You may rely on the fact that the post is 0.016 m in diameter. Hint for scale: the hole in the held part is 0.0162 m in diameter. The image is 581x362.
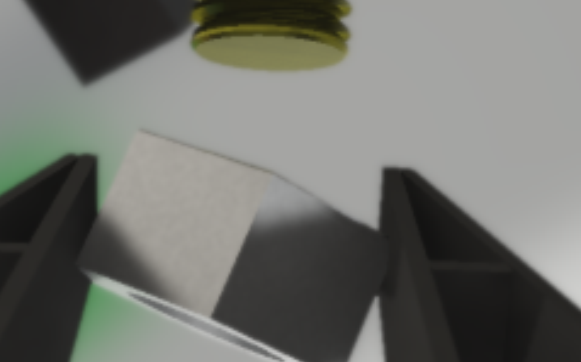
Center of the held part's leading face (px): [263, 196]
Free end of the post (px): [269, 54]
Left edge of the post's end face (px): [195, 51]
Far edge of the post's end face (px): [269, 71]
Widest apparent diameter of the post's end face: 149 px
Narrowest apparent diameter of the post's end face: 35 px
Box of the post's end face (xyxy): [195, 35, 344, 71]
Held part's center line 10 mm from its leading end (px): [221, 292]
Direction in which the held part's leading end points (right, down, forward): [0.39, -0.90, 0.18]
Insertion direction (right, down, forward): [0.04, -0.99, 0.15]
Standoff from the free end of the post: 13.9 mm
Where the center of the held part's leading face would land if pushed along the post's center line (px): [269, 54]
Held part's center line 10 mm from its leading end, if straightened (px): [259, 301]

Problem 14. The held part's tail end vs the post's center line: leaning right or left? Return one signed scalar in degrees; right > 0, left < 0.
-21

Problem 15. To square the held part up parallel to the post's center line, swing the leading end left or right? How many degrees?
Left, 21°

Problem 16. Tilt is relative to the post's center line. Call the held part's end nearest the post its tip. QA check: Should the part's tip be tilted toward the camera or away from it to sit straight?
The tip should be tilted 2° toward the camera.
